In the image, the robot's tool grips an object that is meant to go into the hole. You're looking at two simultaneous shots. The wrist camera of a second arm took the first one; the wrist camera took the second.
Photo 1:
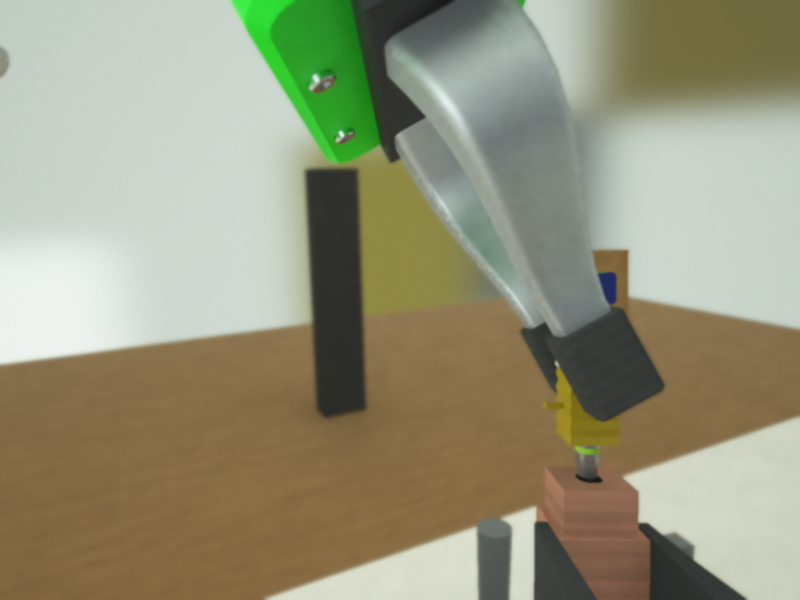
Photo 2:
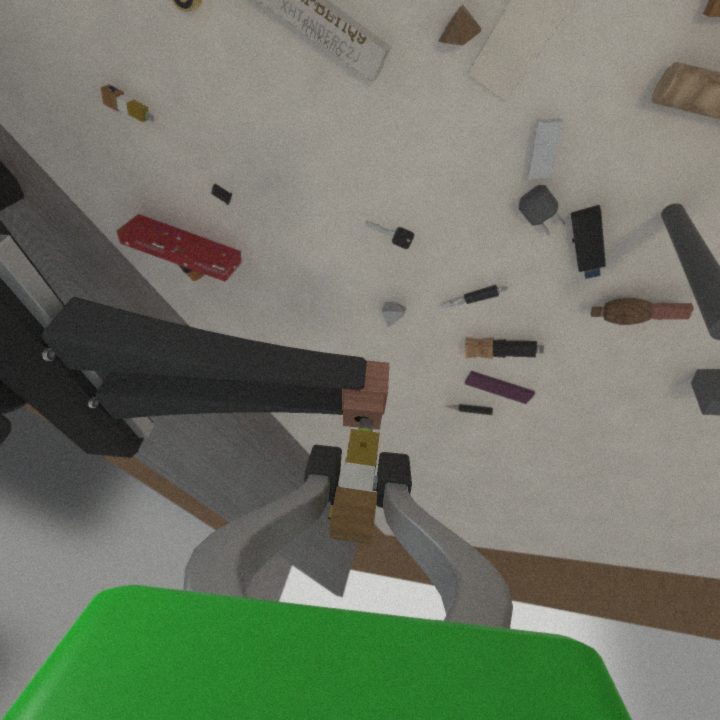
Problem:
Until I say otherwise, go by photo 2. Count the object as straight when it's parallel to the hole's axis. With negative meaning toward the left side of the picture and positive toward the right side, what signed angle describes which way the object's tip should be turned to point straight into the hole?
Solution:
-2°

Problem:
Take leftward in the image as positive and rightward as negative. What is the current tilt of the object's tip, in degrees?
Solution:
-2°

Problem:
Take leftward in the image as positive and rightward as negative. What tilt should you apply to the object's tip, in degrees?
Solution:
2°

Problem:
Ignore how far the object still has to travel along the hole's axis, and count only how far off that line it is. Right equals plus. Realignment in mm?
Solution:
-1.9 mm
